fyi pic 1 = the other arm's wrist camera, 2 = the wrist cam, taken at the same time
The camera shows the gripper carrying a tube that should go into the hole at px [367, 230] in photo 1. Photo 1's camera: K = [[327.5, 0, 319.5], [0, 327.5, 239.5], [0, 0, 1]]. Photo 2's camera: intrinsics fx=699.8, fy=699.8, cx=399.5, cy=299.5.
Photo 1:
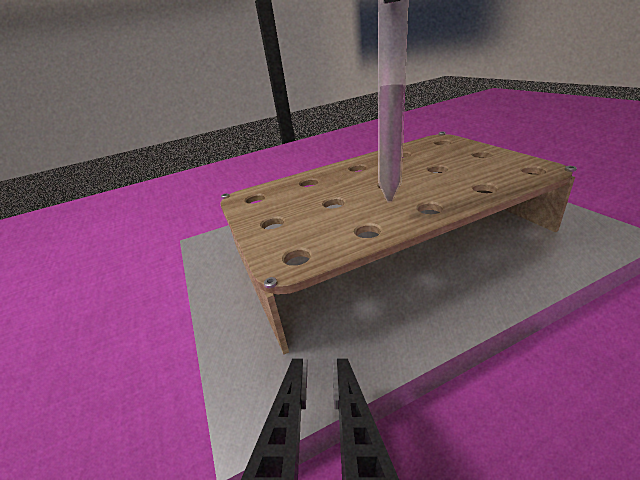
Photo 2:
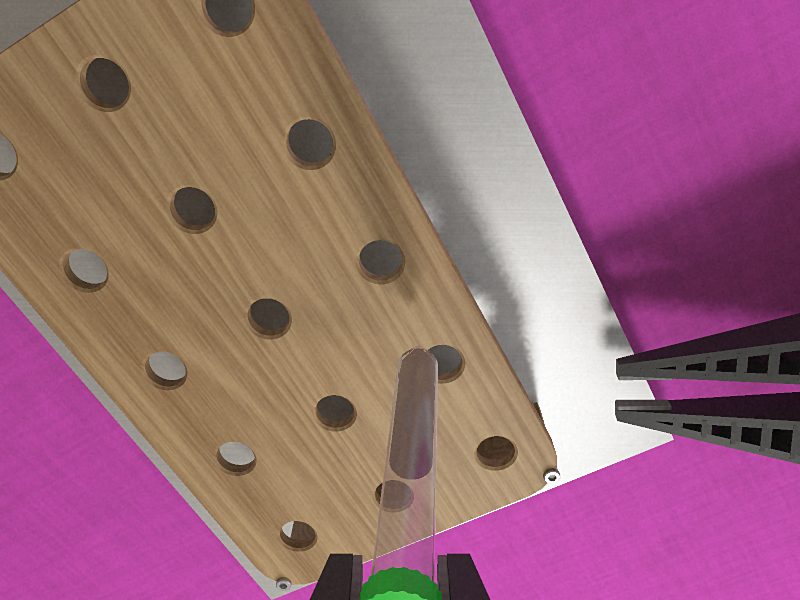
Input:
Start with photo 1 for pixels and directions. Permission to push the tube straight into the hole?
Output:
No. Tilt the tube's tail end 3 deg toward the camera, pivoting on its tip. Move the tube 11 mm left and 8 mm toward the camera. Then guide it straight in.

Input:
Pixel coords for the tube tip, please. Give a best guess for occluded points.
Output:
(389, 201)

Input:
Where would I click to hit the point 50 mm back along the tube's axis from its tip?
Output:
(391, 95)

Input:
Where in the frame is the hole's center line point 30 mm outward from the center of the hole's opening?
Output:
(364, 175)

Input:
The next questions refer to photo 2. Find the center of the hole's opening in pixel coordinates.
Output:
(442, 364)

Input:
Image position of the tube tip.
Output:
(419, 349)

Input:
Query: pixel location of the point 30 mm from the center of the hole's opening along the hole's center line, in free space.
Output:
(446, 420)

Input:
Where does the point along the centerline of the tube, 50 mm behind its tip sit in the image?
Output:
(411, 452)

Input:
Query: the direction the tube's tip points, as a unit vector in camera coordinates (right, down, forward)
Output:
[0.06, -0.40, 0.91]

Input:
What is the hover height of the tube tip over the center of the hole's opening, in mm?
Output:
12 mm

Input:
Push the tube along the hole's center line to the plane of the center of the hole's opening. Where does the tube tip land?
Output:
(418, 330)

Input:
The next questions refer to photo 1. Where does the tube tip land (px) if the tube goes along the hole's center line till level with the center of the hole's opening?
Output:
(389, 221)

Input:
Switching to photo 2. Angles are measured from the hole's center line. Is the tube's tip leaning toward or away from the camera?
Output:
It's leaning away from the camera.

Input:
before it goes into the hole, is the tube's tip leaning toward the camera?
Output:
no
